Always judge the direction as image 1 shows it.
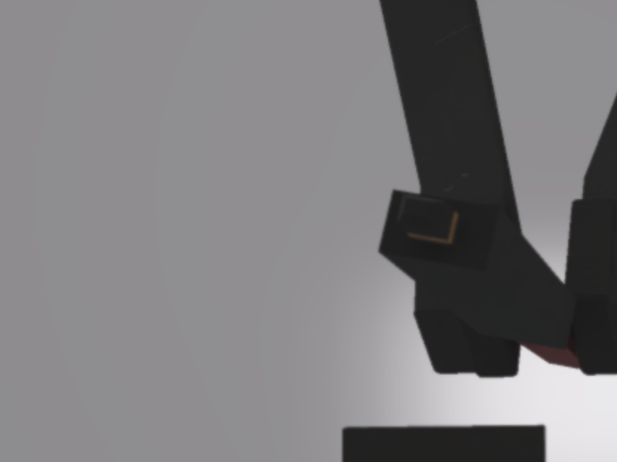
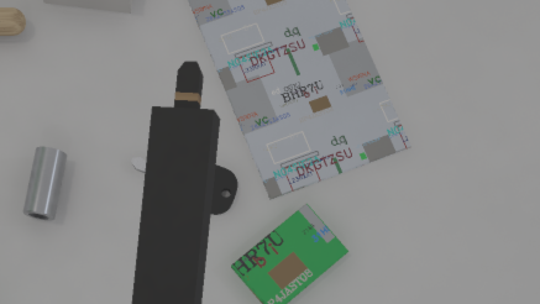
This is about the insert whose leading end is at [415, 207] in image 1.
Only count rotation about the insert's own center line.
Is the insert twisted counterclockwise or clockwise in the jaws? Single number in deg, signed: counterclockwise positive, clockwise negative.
-12
